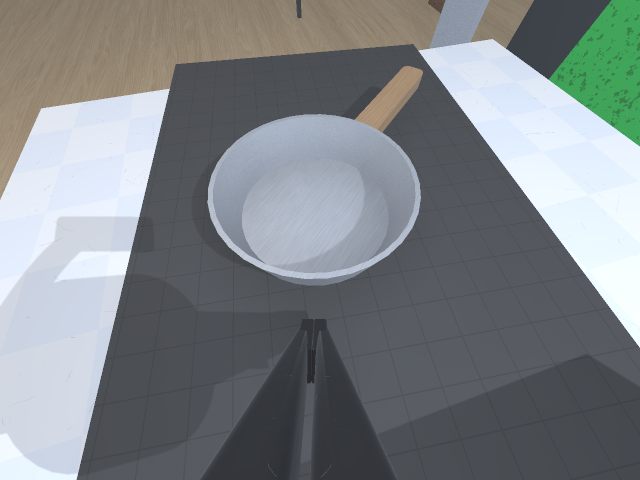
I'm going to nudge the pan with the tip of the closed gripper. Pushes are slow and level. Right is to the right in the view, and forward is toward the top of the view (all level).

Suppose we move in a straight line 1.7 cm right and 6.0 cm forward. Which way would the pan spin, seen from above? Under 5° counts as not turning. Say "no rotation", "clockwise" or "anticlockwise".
anticlockwise

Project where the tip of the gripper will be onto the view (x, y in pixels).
(337, 245)

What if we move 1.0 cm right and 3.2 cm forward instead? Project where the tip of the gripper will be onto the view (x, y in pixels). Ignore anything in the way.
(328, 282)
